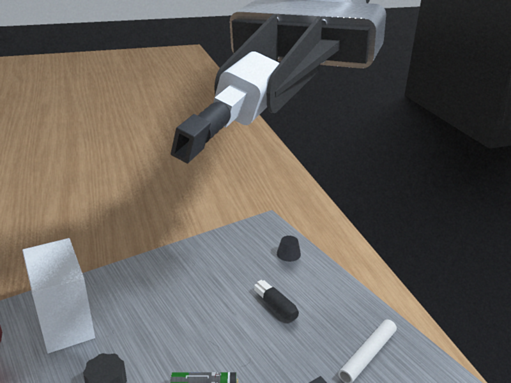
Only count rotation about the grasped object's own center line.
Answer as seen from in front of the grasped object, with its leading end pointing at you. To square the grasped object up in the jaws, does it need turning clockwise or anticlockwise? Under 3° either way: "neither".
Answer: anticlockwise

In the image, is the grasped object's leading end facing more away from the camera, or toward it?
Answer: toward

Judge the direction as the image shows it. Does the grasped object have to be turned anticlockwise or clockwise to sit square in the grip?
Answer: anticlockwise

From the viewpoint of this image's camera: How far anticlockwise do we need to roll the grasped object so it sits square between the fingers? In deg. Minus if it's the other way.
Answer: 20
